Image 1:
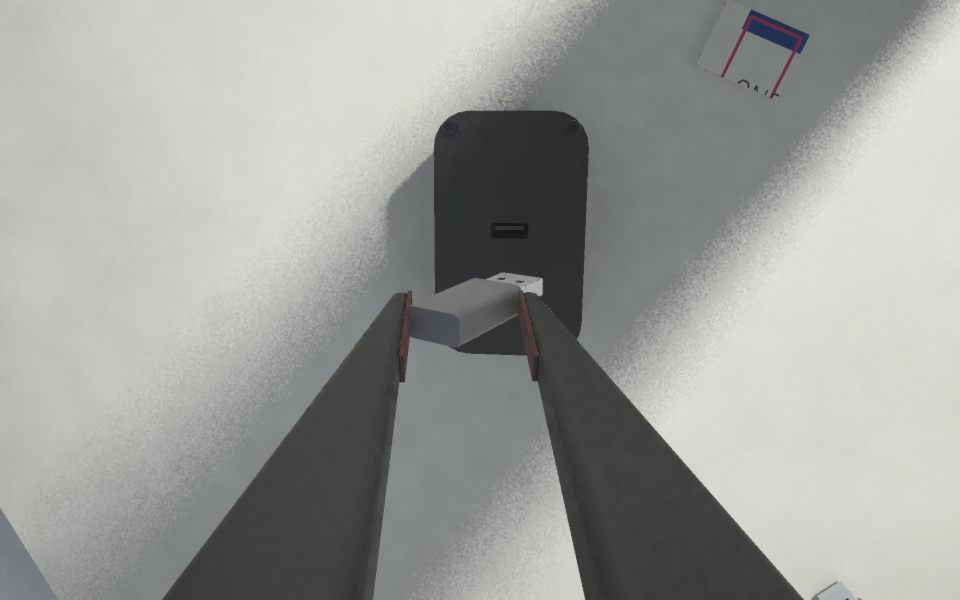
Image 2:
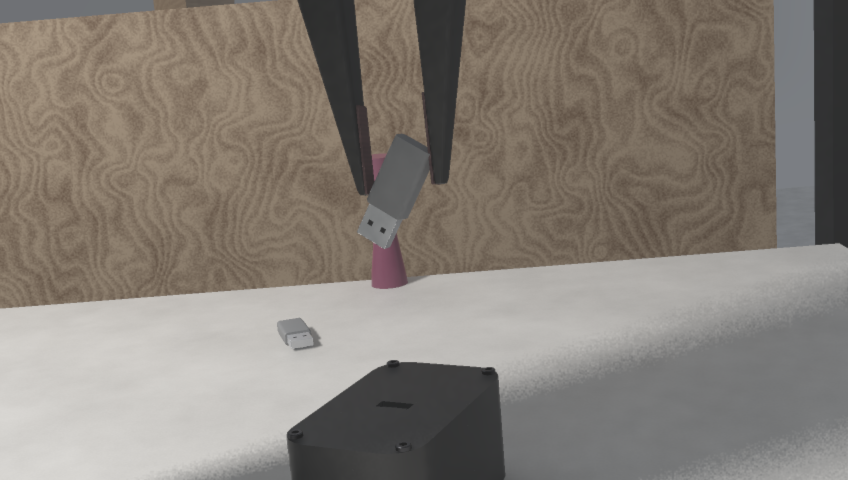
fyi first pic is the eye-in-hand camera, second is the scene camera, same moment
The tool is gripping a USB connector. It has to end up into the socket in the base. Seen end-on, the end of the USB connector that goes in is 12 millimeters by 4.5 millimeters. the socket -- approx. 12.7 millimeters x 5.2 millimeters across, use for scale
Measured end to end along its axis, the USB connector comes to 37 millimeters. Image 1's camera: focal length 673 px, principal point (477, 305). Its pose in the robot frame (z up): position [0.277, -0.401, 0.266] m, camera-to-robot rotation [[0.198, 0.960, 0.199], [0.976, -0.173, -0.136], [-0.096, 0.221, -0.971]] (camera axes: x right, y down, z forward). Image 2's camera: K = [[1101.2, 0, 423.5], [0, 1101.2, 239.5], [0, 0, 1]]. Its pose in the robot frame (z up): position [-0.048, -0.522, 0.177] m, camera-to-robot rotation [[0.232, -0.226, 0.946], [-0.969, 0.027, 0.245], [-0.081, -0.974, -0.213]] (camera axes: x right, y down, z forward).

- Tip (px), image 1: (522, 283)
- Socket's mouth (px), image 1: (509, 230)
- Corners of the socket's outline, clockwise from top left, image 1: (490, 222), (528, 223), (528, 238), (490, 238)
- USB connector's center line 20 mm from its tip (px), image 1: (478, 304)
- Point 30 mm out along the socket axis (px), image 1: (504, 242)
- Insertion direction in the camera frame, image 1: [0.10, -0.22, 0.97]
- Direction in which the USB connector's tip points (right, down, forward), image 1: [0.56, -0.27, 0.78]
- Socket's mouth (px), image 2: (394, 405)
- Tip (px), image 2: (373, 239)
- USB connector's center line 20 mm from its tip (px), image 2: (395, 189)
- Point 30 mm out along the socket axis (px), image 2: (387, 322)
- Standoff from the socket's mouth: 57.6 mm
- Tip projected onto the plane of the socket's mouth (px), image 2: (387, 396)
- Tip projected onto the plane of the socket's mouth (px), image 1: (527, 251)
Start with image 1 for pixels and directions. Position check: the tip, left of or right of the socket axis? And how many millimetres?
6.2 mm right
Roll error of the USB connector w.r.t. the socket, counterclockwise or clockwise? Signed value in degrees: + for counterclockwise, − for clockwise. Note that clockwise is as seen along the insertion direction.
0.0
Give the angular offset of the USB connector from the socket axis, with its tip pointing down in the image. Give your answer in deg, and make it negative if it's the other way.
-5.1
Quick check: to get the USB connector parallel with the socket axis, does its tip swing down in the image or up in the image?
Down
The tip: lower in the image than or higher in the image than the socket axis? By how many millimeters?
6.8 mm lower
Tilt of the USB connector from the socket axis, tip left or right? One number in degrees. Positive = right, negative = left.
28.8
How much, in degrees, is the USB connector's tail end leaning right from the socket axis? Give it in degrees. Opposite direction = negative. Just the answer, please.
-28.8
